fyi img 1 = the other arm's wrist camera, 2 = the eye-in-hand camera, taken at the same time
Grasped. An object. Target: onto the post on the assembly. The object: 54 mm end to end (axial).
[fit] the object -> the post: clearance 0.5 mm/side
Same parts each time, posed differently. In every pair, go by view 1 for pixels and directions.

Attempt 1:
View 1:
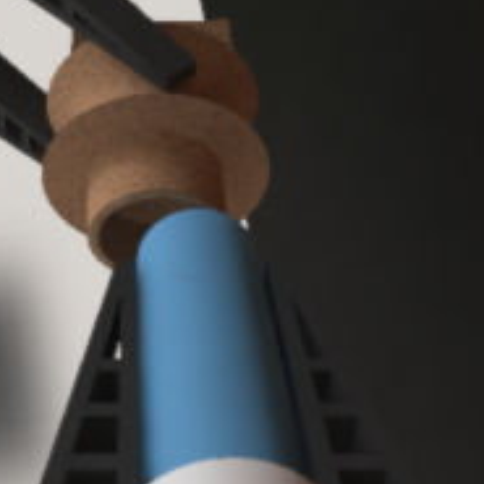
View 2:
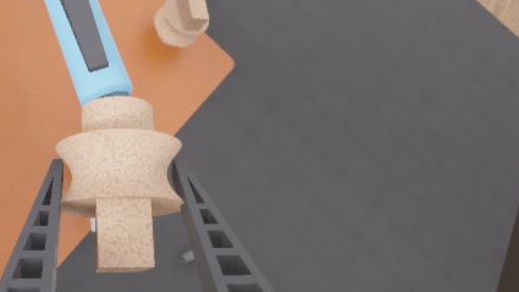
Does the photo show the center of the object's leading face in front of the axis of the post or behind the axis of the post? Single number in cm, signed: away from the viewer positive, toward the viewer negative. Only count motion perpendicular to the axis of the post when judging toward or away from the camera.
0.0
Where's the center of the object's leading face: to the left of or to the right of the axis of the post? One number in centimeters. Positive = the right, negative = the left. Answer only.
-0.7
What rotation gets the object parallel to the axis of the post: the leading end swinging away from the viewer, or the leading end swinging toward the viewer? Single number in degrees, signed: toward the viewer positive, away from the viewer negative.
18
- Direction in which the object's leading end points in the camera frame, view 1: [0.01, 0.68, -0.73]

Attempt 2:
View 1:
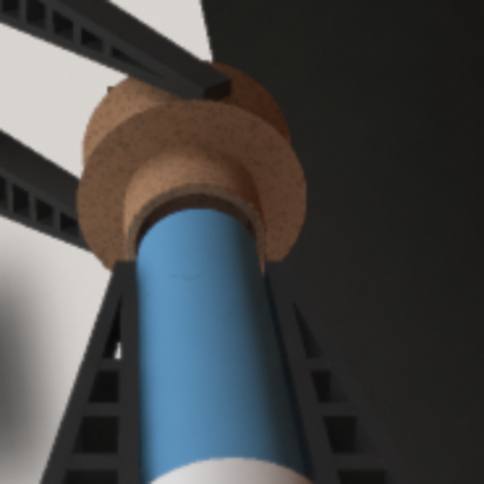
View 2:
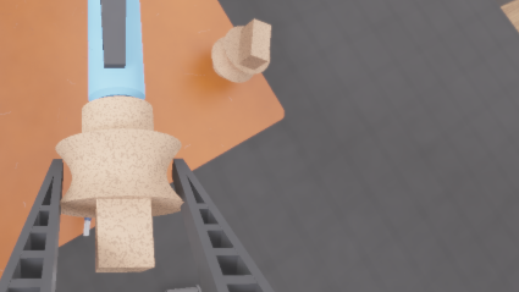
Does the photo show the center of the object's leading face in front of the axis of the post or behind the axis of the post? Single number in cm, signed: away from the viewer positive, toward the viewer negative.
0.0
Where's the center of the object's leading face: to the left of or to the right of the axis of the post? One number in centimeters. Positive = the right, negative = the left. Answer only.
0.0
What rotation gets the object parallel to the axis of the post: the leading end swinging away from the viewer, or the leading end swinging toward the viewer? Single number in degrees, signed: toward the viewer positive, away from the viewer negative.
0
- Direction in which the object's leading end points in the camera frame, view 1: [0.00, 0.41, -0.91]

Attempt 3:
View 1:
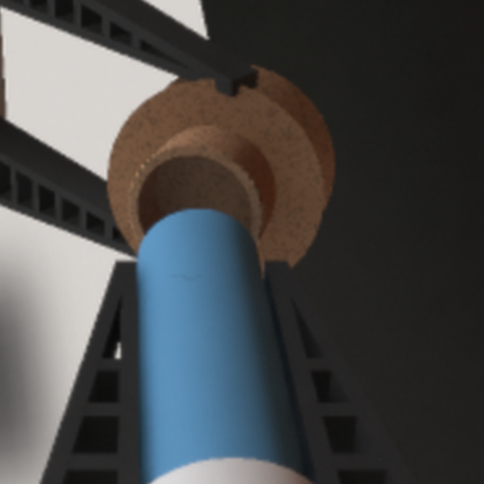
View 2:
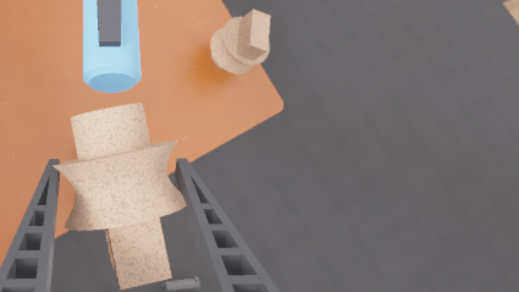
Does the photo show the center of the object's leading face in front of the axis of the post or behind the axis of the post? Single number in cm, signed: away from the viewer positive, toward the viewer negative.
-0.2
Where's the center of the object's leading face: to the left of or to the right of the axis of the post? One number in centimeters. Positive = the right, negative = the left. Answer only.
0.0
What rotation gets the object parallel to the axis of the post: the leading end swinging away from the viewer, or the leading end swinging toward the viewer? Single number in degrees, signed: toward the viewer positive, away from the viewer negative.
-14
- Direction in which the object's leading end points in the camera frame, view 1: [-0.30, 0.21, -0.93]

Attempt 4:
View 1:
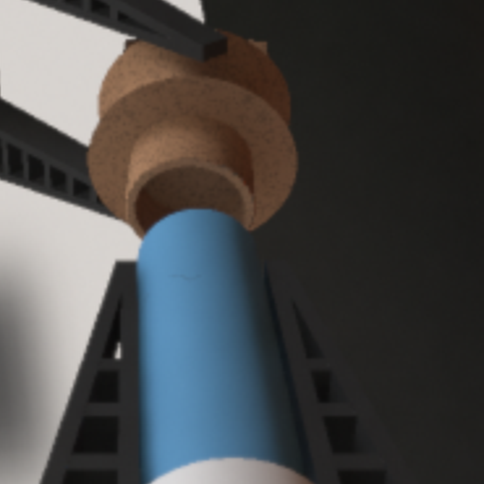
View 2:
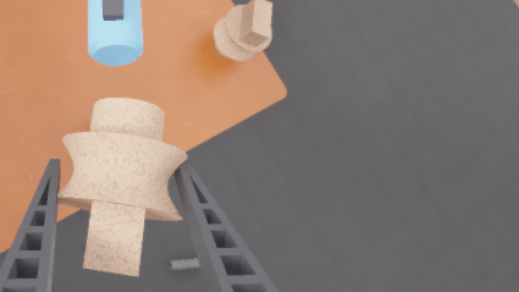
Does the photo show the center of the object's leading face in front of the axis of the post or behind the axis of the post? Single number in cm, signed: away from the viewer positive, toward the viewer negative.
0.4
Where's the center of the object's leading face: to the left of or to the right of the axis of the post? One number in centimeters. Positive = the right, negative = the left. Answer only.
0.0
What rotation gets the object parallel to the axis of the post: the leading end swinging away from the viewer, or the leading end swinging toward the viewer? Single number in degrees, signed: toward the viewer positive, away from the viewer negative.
9
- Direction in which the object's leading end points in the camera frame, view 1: [-0.07, 0.55, -0.83]
